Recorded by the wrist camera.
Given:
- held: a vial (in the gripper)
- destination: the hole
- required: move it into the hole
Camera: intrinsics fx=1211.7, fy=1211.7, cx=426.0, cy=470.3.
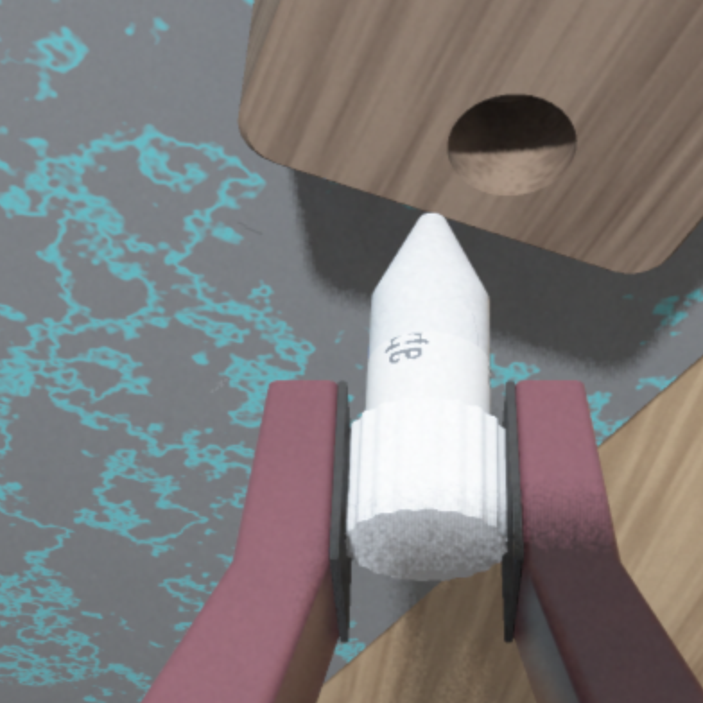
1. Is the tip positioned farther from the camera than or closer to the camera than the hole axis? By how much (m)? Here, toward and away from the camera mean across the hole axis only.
Closer, 0.0010 m

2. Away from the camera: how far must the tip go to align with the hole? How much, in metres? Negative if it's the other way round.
+0.0010

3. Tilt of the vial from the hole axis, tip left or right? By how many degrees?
Right, 1°

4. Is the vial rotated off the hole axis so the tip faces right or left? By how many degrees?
Right, 1°

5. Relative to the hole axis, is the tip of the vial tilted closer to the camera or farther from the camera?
Closer

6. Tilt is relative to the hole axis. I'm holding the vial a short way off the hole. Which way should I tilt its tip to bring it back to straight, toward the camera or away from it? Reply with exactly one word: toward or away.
away
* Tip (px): [432, 222]
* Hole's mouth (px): [511, 146]
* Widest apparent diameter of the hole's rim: 130 px
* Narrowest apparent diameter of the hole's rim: 101 px
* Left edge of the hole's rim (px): [447, 149]
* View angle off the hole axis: 41°
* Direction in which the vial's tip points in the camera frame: [0.02, -0.87, 0.49]
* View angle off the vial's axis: 49°
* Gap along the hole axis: 0.0142 m
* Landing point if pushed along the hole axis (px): [431, 144]
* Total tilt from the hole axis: 5°
